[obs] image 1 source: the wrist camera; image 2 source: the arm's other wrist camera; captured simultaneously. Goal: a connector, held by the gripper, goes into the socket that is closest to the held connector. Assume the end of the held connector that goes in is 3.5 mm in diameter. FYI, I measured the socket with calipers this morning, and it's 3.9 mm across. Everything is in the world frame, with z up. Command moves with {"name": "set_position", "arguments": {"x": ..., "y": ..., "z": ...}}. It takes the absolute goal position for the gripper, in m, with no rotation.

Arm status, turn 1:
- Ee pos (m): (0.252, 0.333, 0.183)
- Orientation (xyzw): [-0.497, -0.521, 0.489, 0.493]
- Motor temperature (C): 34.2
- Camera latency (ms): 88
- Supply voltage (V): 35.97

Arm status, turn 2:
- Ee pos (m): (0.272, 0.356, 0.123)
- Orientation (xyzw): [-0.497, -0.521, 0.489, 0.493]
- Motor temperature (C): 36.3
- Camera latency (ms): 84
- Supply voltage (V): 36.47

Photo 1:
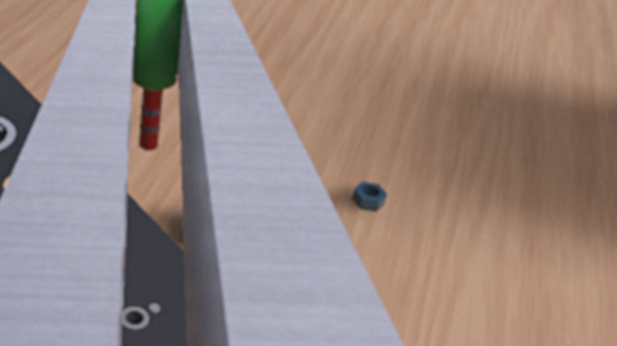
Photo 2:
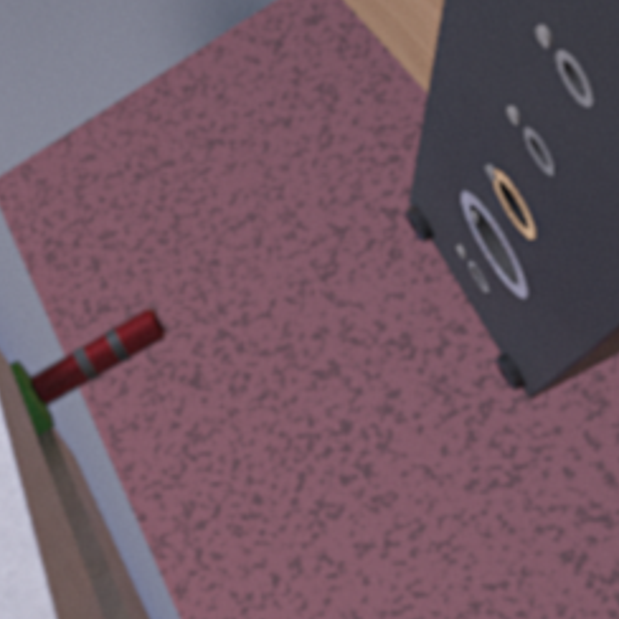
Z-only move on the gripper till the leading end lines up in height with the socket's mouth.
{"name": "set_position", "arguments": {"x": 0.272, "y": 0.356, "z": 0.081}}
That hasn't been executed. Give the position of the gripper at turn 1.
(0.252, 0.333, 0.183)
